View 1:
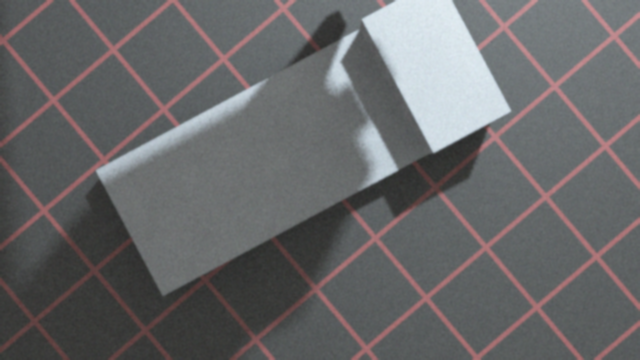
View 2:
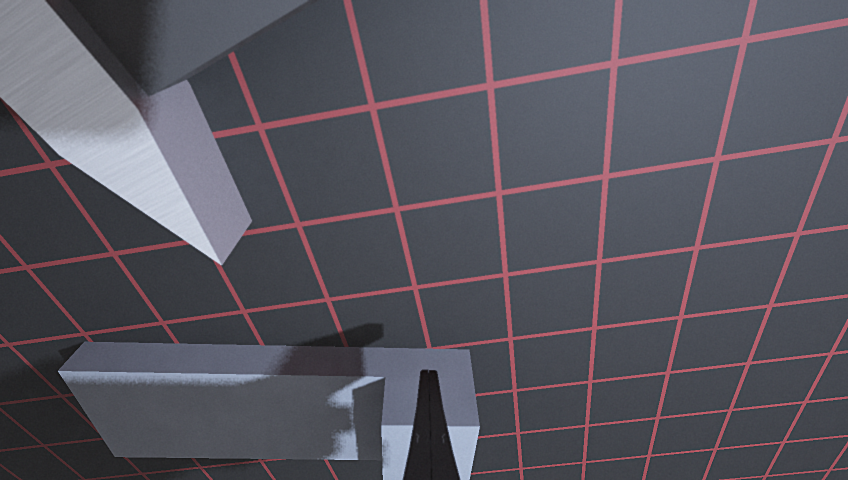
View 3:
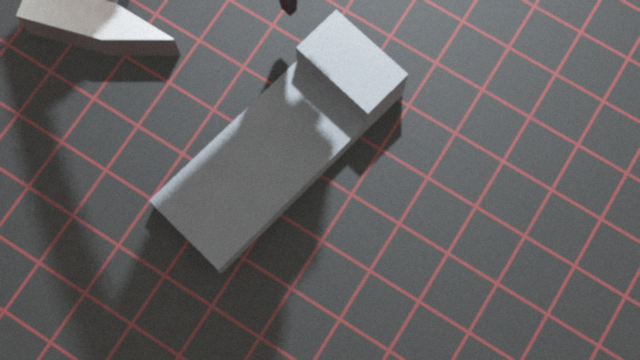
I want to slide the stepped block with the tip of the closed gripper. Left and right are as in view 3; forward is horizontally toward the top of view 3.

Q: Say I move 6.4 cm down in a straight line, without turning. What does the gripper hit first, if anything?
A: The table
